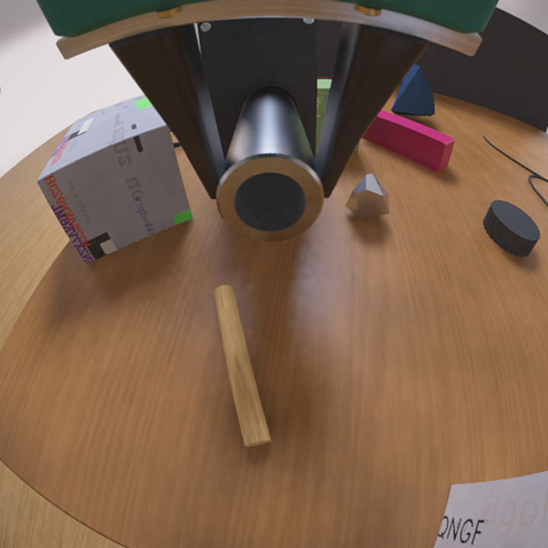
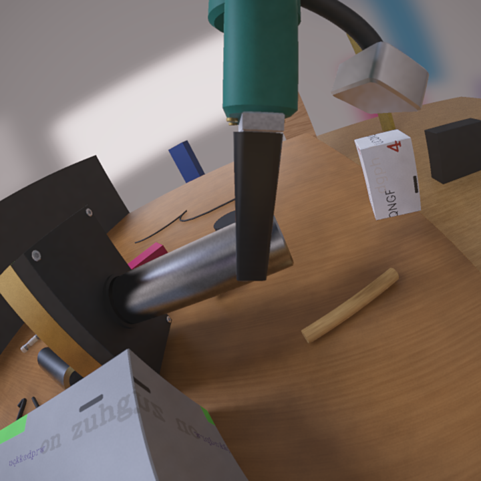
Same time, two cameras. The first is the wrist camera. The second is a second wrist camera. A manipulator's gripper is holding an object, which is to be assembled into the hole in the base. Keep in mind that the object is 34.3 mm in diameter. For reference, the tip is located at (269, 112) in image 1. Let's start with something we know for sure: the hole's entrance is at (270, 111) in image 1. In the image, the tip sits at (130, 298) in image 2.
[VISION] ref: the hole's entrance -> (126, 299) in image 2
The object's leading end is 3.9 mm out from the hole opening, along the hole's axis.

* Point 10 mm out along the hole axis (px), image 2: (137, 295)
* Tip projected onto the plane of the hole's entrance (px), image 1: (269, 111)
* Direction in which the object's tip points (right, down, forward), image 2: [-0.91, 0.39, 0.16]
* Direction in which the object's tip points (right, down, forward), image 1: [-0.02, -0.75, 0.66]
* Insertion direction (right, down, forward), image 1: [-0.02, -0.75, 0.66]

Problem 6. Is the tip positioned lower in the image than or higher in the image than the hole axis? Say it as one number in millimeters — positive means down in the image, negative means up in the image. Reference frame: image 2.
0.4
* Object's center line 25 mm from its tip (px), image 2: (158, 287)
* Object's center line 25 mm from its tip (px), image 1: (269, 123)
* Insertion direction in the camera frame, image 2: [-0.91, 0.39, 0.16]
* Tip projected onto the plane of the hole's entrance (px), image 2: (126, 300)

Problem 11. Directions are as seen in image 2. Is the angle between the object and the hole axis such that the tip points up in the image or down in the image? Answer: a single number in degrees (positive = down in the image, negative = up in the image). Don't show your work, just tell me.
0
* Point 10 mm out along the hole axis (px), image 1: (270, 115)

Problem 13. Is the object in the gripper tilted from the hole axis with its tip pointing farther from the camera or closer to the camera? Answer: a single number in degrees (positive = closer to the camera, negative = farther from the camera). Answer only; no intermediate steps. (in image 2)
0

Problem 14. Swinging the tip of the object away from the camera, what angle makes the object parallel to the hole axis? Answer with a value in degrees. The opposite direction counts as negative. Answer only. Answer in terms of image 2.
0
